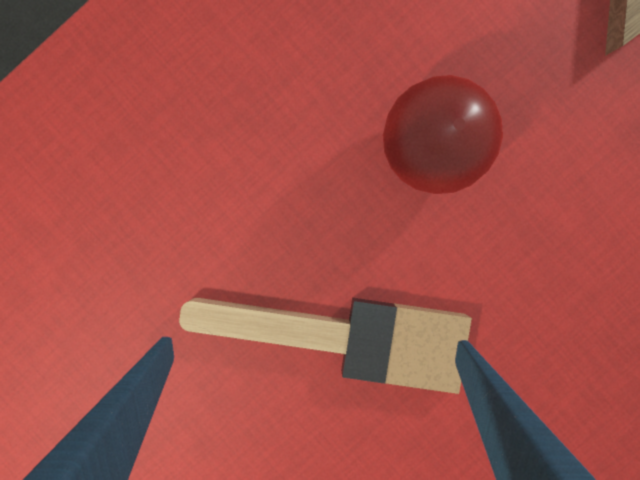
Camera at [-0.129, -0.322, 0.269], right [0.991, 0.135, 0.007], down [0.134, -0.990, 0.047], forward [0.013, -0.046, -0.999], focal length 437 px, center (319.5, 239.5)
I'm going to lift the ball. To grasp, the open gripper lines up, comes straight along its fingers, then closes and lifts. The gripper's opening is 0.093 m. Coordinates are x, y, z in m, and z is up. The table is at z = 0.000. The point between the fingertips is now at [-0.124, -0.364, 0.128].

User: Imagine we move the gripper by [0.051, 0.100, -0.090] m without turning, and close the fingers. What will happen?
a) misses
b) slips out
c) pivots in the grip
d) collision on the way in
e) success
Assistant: e

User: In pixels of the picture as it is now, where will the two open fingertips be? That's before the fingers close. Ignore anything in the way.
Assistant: [348, 122] and [525, 125]

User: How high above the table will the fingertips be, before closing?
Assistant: 0.038 m

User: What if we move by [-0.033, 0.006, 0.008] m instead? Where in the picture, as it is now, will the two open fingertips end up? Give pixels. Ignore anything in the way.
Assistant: [61, 321] and [362, 325]

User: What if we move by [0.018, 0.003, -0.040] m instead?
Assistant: [248, 317] and [469, 320]

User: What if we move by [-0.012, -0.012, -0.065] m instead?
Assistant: [188, 328] and [383, 331]

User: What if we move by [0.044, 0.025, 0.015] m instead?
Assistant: [317, 299] and [634, 303]

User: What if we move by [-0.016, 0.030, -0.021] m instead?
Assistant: [159, 247] and [409, 250]

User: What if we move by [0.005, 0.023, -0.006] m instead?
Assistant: [200, 278] and [474, 282]

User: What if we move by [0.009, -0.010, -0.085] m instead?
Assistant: [240, 321] and [417, 324]

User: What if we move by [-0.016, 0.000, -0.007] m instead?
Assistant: [132, 335] and [402, 338]
